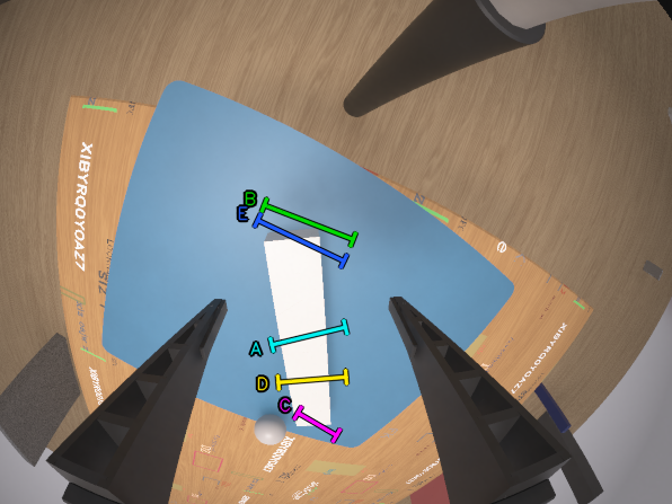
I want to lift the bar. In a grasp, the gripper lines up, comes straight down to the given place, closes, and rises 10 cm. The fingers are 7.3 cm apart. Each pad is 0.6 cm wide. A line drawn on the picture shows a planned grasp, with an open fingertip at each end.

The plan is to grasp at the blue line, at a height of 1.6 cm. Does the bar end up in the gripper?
No.
